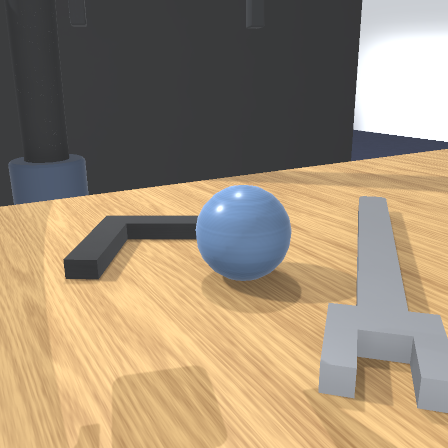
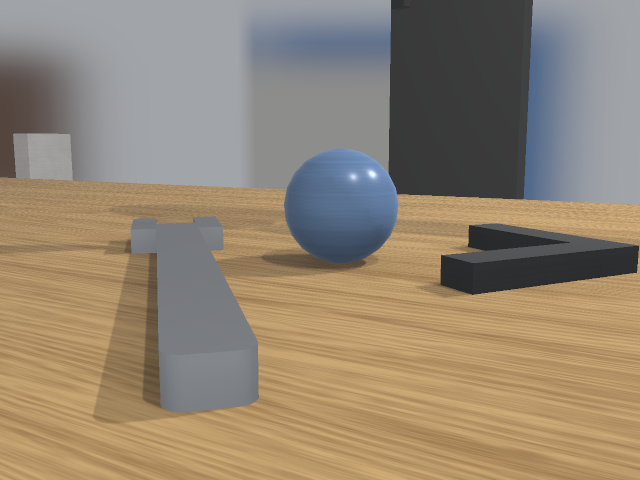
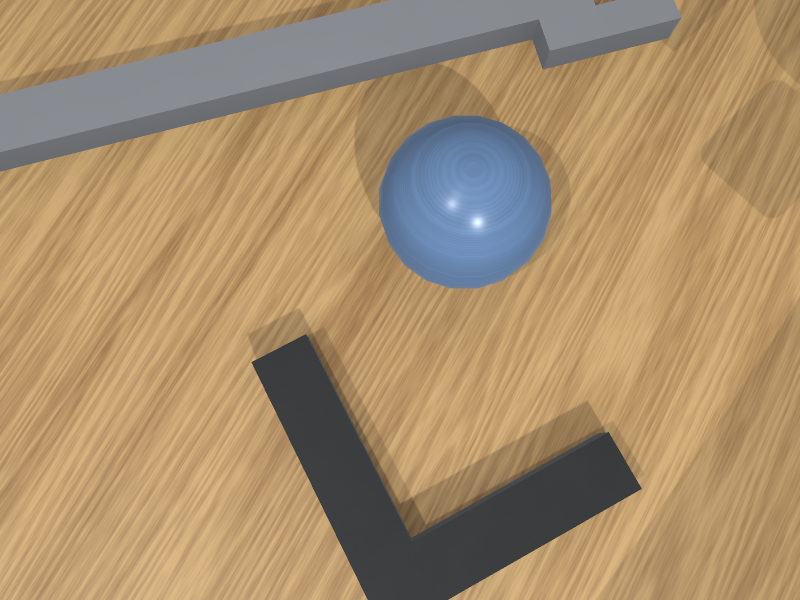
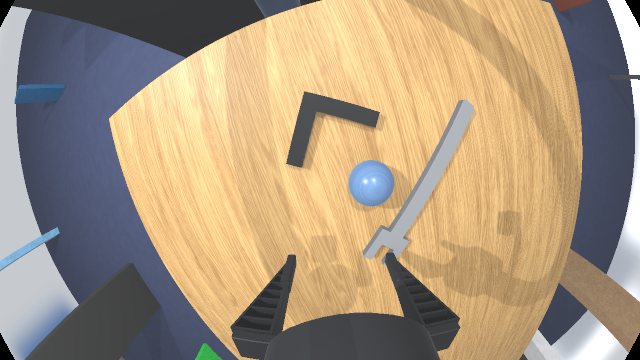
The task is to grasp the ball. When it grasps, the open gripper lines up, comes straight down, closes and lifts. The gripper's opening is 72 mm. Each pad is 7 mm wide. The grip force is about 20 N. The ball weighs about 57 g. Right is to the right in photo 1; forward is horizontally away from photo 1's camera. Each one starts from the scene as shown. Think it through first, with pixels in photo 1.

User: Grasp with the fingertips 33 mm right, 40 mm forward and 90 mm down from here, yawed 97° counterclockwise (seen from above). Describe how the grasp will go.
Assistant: Open fingertips: [220, 185] and [268, 214]
Their height above the table: 50 mm
Way in: clear.
The fingers overlap it by 7 mm from their tips.
They meet a corner or a slope.
That's too steep for friction to hold.
Answer: It slips out of the fingers as they lift.

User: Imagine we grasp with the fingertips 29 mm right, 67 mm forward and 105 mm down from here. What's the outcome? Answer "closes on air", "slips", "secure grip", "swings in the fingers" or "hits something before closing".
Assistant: Open fingertips: [177, 215] and [285, 207]
Their height above the table: 34 mm
Way in: clear.
The fingers overlap it by 12 mm from their tips.
They meet a corner or a slope.
That's too steep for friction to hold.
Answer: slips

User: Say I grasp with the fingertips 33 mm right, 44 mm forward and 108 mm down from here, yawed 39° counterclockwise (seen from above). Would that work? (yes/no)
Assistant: Open fingertips: [201, 242] and [273, 212]
Their height above the table: 32 mm
Way in: clear.
The fingers overlap it by 25 mm from their tips.
Width at the pads: 55 mm
Once gripped, the pads press on it about 10° from head-on.
Weight: about 57 g
Center of mass: [243, 232], 3 mm horizontally from the middle of where it's gripped
The pads can hold that.
Answer: yes
